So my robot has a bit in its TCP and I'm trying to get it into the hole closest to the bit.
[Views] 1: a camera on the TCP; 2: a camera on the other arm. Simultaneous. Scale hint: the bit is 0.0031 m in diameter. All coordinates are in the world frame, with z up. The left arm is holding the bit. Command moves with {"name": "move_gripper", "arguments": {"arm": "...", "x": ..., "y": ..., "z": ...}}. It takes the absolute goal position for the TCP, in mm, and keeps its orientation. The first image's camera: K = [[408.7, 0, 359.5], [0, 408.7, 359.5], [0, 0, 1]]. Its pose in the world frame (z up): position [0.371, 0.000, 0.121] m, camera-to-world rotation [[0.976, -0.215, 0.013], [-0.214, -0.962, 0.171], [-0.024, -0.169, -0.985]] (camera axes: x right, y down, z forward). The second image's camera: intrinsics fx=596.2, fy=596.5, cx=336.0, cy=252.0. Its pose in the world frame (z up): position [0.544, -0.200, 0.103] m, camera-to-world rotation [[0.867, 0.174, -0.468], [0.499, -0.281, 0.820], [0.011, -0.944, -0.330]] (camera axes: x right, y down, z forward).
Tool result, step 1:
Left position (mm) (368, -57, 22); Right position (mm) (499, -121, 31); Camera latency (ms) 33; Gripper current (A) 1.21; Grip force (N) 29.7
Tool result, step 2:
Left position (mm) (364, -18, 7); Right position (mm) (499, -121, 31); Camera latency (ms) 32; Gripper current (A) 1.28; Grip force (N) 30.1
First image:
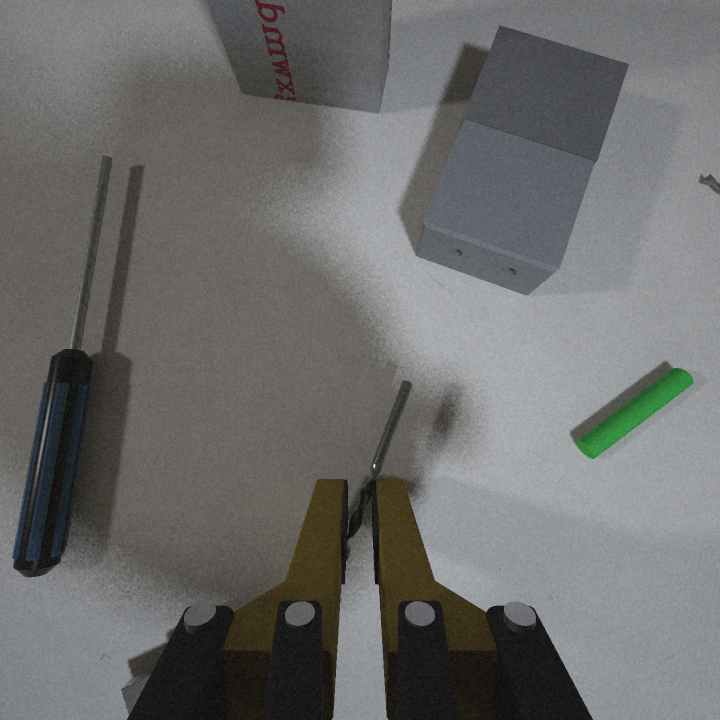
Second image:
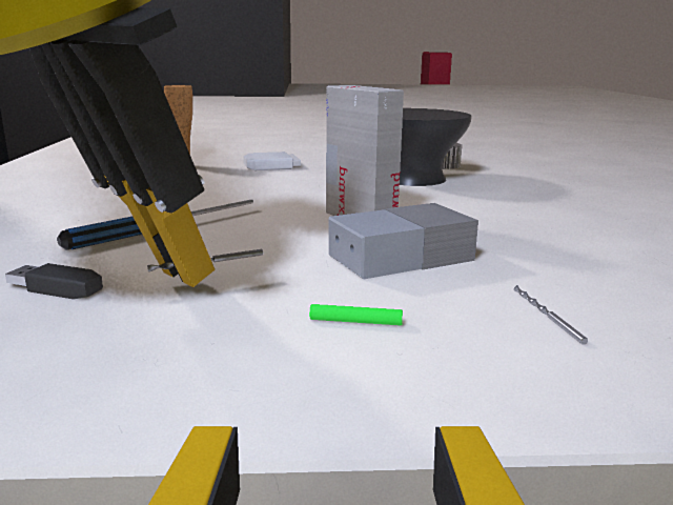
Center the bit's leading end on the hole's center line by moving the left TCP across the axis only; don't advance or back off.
{"name": "move_gripper", "arguments": {"arm": "left", "x": 364, "y": -18, "z": 8}}
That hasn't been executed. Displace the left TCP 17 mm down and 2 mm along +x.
{"name": "move_gripper", "arguments": {"arm": "left", "x": 366, "y": -18, "z": -10}}
